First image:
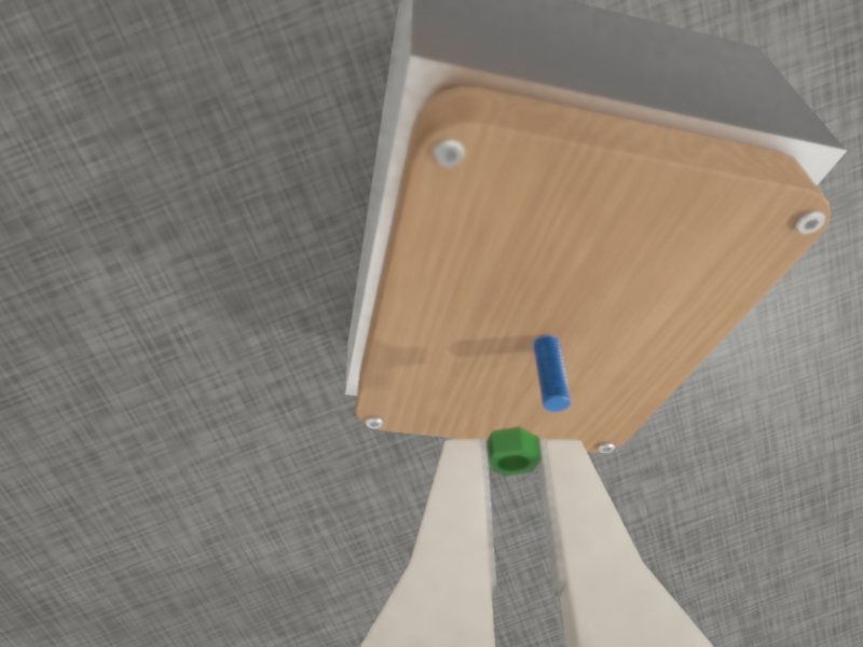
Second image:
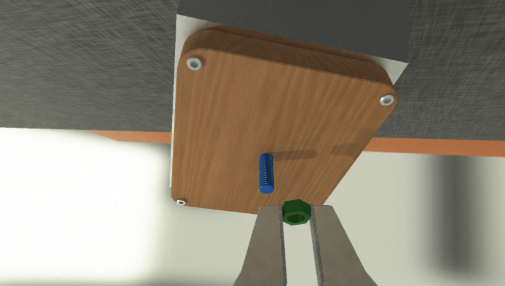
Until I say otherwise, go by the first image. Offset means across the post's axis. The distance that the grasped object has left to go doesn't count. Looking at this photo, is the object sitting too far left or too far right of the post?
It's sitting too far left.
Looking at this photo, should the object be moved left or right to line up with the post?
It should be moved right.
